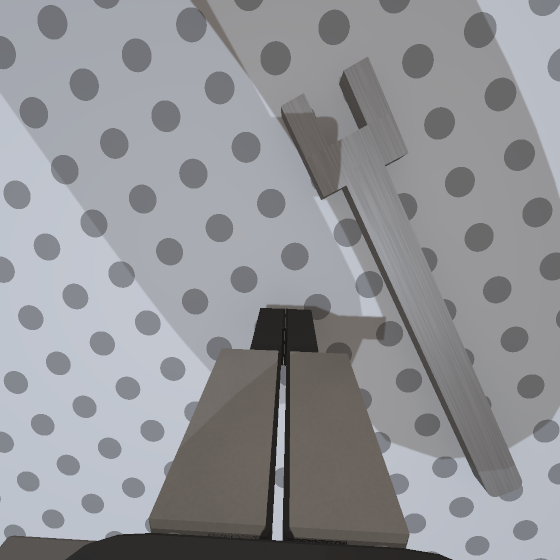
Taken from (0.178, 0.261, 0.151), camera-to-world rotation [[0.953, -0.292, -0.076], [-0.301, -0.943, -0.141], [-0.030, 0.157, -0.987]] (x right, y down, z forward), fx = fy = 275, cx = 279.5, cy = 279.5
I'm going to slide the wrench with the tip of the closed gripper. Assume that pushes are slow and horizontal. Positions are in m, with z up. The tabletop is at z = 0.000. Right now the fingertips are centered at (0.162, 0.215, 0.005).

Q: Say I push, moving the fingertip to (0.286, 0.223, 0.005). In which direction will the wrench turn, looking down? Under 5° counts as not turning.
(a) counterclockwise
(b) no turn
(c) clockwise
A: c
